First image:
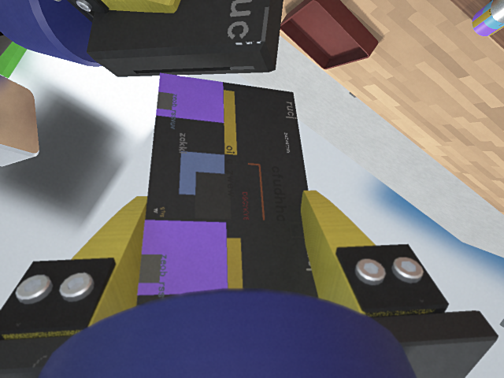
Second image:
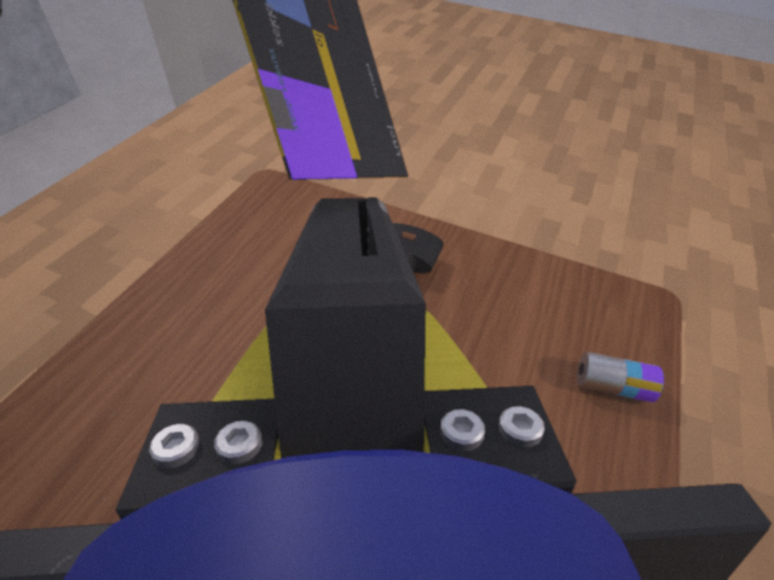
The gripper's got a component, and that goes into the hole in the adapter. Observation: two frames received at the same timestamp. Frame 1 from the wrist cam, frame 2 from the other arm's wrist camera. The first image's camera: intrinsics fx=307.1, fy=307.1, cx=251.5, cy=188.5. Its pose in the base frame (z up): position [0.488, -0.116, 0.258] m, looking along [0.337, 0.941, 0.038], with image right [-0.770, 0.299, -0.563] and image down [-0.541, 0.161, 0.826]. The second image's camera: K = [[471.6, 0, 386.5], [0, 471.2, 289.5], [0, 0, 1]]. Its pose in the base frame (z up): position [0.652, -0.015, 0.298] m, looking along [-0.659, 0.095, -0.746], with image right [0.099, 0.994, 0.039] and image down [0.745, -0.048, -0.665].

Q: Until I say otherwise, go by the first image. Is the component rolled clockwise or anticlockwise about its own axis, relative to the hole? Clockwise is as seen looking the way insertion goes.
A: Clockwise

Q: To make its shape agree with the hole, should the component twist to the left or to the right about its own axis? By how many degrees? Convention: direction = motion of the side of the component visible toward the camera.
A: Left, 29.1°

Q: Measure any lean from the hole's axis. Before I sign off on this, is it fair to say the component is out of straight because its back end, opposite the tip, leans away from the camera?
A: No

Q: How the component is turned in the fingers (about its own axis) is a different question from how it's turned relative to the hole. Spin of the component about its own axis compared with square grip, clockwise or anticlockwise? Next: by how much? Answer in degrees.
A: Clockwise, 11.8°

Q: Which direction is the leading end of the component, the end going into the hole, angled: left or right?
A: left

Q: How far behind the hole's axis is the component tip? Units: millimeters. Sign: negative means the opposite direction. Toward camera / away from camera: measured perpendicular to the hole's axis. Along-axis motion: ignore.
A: -8.6

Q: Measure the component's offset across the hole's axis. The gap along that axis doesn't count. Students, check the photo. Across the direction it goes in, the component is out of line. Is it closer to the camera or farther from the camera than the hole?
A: Closer

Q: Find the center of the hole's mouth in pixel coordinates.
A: (190, 70)

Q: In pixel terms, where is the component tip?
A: (229, 83)

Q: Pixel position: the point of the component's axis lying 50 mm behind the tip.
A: (233, 196)

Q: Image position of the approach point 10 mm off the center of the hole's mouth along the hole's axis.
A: (187, 92)

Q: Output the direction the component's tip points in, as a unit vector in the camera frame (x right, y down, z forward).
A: [-0.06, -0.90, 0.44]

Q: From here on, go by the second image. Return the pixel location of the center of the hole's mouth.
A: (365, 220)

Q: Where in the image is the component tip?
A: (361, 178)

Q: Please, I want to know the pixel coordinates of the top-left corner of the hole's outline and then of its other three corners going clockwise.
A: (357, 200), (367, 200), (378, 255), (361, 256)

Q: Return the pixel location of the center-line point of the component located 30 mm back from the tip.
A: (323, 50)

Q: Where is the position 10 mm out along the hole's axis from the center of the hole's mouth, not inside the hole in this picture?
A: (363, 169)

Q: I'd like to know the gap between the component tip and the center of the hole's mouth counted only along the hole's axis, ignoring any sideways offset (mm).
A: 6.5 mm

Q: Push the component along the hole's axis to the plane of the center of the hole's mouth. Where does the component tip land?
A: (362, 205)

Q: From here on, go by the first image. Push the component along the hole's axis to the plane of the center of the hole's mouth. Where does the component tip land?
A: (231, 68)
